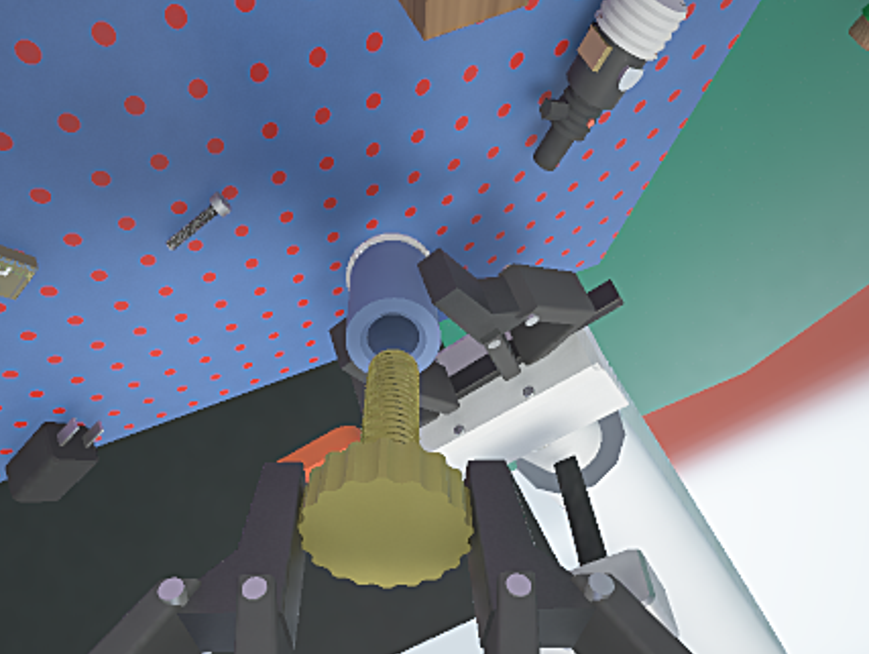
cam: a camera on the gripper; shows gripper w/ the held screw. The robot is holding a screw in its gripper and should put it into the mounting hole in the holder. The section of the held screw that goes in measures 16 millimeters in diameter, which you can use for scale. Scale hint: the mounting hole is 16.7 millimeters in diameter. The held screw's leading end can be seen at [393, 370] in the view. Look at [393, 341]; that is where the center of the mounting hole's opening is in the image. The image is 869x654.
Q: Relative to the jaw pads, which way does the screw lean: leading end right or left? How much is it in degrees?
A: 3° right

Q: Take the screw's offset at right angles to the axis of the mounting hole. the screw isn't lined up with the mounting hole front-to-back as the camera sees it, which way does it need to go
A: forward, toward the camera

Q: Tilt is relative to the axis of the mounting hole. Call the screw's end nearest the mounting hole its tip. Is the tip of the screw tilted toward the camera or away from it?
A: away

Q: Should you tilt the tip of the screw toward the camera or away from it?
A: toward
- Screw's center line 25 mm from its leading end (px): [390, 422]
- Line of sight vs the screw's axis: 34°
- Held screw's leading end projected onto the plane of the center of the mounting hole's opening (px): [393, 352]
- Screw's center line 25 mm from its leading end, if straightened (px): [395, 426]
